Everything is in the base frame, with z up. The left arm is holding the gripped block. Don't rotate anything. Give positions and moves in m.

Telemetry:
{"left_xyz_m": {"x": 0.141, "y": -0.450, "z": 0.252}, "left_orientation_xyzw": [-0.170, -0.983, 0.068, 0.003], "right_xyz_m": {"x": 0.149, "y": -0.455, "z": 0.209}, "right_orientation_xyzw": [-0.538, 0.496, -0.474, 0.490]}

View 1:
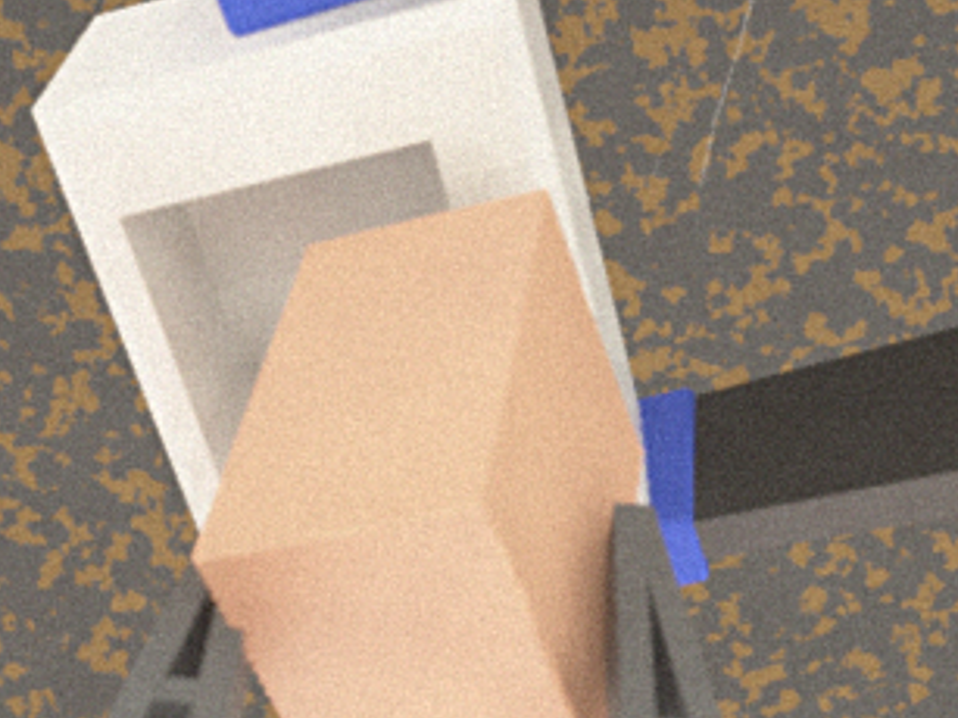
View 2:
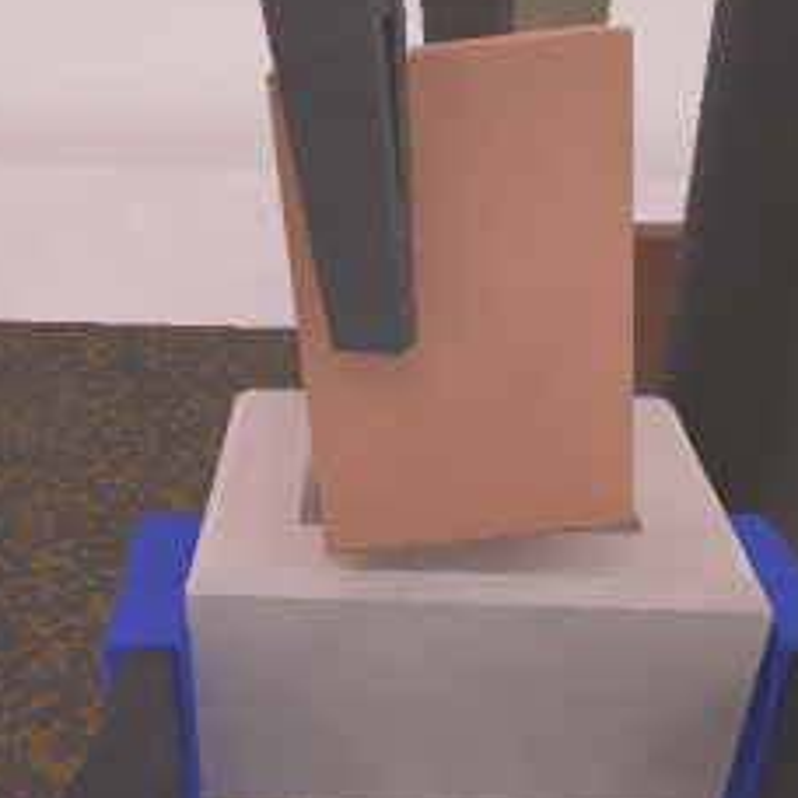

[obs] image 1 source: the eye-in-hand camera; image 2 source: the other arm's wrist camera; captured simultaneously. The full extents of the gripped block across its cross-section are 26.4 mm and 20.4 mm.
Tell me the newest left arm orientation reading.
[-0.170, -0.983, 0.068, 0.003]
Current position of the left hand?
{"x": 0.141, "y": -0.450, "z": 0.252}
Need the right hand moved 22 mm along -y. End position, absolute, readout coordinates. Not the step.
{"x": 0.149, "y": -0.477, "z": 0.209}
